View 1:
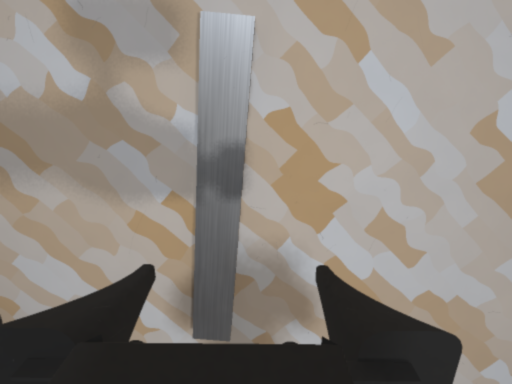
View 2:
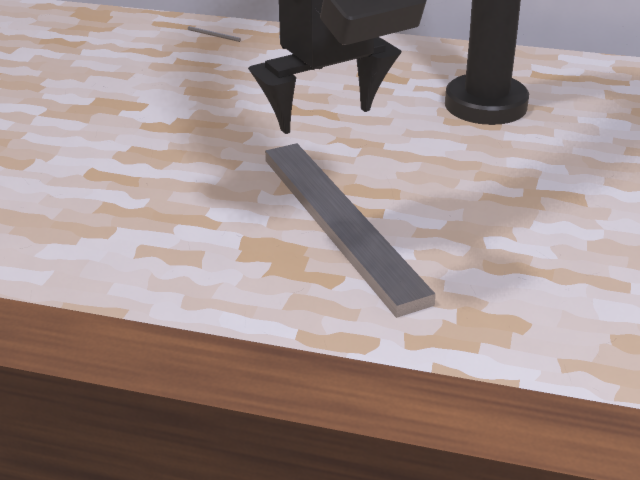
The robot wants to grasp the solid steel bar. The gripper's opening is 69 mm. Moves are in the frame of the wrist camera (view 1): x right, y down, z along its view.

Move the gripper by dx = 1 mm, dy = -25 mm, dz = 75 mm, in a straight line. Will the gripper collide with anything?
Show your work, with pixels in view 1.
Path of the gripper's tip: [235, 272] to [244, 205]
Height above the table: 115 mm to 36 mm
Nothing is in the way.
Answer: No

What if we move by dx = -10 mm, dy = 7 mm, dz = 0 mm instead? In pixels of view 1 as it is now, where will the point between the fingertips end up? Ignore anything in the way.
[211, 289]

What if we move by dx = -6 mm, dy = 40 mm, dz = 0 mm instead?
[220, 366]
